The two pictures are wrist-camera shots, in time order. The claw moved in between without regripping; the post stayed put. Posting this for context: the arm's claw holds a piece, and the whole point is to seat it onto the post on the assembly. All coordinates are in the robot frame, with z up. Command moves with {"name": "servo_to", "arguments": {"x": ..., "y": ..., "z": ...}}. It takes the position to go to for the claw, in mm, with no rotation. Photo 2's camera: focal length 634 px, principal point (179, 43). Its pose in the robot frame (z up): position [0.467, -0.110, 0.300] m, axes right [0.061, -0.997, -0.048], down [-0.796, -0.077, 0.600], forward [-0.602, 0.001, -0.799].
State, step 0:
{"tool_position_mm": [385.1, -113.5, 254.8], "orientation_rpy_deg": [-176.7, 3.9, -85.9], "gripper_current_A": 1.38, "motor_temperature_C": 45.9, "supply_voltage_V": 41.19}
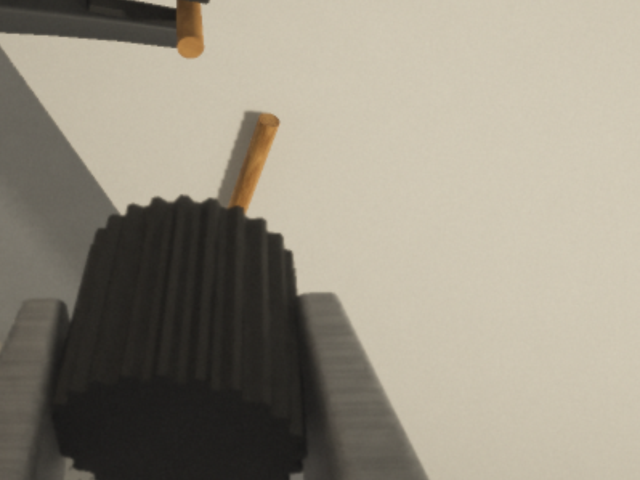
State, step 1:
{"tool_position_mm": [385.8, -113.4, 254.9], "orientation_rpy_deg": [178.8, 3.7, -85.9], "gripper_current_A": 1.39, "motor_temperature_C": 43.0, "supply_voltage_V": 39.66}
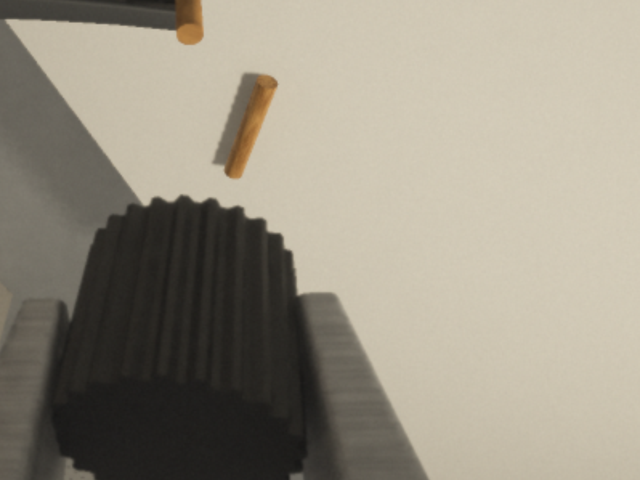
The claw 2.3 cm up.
{"name": "servo_to", "arguments": {"x": 385.8, "y": -113.4, "z": 277.9}}
